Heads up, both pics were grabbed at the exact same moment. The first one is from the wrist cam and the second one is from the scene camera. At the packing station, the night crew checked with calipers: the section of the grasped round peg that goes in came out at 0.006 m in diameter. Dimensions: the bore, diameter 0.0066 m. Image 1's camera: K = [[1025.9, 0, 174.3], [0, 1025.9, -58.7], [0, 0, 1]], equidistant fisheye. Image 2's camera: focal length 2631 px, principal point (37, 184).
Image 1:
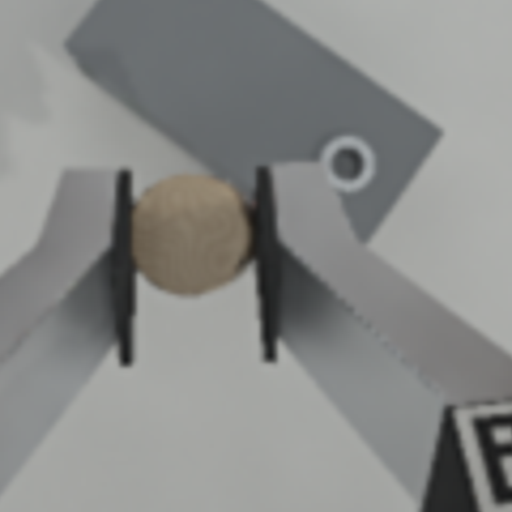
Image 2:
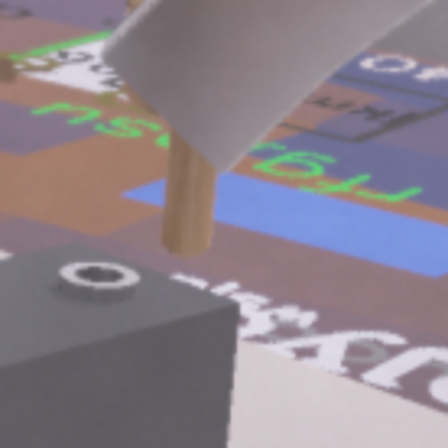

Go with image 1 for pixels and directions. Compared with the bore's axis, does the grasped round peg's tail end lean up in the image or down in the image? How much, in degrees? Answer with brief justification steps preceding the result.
Leading end at (222, 232)
30 mm back along its center line: (190, 235)
If it were straight, that would be at (228, 232)
The difference has a component of 2.1 px down in the image
At about 6.83 px/mm, that's 2.1 / 6.83 = 0.3 mm
Its tail end leans asin(0.3 / 30) = 1° that way, so its leading end points up in the image
Answer: 1 degree down
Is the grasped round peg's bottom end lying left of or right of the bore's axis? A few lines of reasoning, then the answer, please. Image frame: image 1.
Leading end at (222, 232), bore at (347, 163)
Gap along the axis ≈ 12.1 mm
Pushed straight in, it lands at (221, 232)
Its miss has a component of 127.6 px left
Scale that way ≈ 5.36 px/mm
Offset = 127.6 / 5.36 = 23.8 mm
Answer: Left
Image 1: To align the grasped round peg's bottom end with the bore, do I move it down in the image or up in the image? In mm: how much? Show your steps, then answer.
Leading end at (222, 232), bore at (347, 163)
Gap along the axis ≈ 12.1 mm
Pushed straight in, it lands at (221, 232)
Its miss has a component of 66.4 px down in the image
Scale that way ≈ 5.33 px/mm
Offset = 66.4 / 5.33 = 12.5 mm
Answer: 12.5 mm up
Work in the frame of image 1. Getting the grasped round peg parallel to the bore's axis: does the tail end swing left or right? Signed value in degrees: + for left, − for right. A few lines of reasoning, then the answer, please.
Leading end at (222, 232)
30 mm back along its center line: (190, 235)
If it were straight, that would be at (228, 232)
The difference has a component of 37.3 px left
At about 6.92 px/mm, that's 37.3 / 6.92 = 5.4 mm
Its tail end leans asin(5.4 / 30) = 10° that way, so its leading end points right
Answer: -10
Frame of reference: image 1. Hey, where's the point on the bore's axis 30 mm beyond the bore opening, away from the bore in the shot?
(375, 151)
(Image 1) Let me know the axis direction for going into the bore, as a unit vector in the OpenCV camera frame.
[0.02, 0.28, 0.96]
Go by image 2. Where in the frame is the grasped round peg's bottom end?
(185, 249)
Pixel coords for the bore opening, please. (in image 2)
(99, 274)
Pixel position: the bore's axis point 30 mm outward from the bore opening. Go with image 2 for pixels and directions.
(117, 49)
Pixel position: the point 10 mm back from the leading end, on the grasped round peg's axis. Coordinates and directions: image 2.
(191, 174)
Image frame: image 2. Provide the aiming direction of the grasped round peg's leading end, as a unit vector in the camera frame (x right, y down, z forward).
[-0.05, 0.89, 0.44]
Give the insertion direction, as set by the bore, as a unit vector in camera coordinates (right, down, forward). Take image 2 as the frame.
[-0.07, 0.96, 0.28]
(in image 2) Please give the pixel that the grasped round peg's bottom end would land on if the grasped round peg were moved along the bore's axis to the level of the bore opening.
(176, 344)
